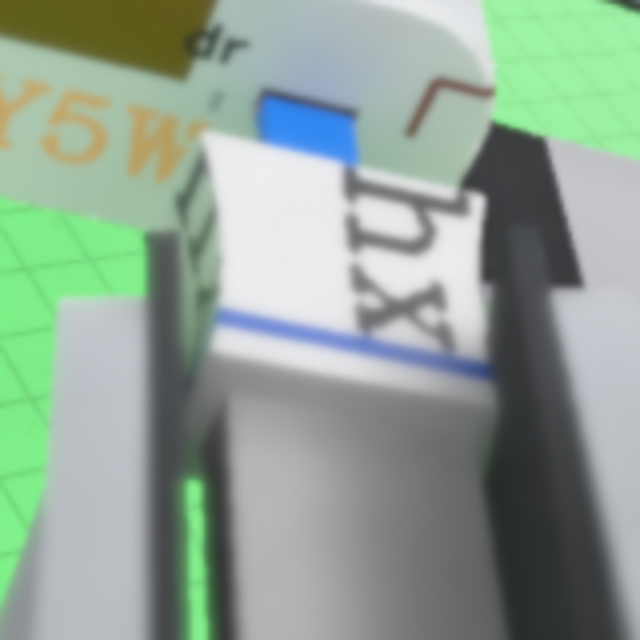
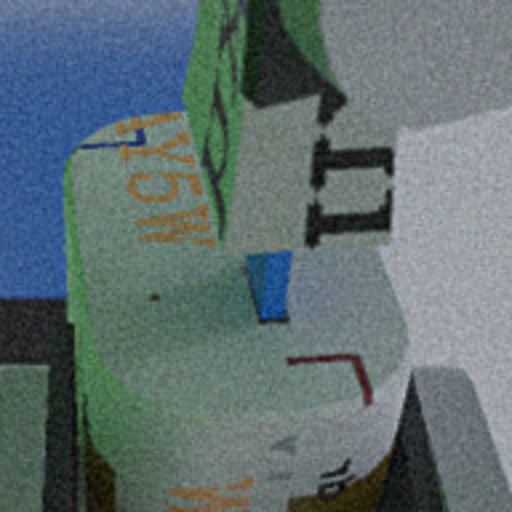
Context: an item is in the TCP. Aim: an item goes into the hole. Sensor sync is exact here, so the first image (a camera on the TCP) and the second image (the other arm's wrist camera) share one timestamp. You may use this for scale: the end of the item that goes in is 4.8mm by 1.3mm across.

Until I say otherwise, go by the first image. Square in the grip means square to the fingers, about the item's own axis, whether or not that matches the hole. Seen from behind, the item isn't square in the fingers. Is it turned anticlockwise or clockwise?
clockwise
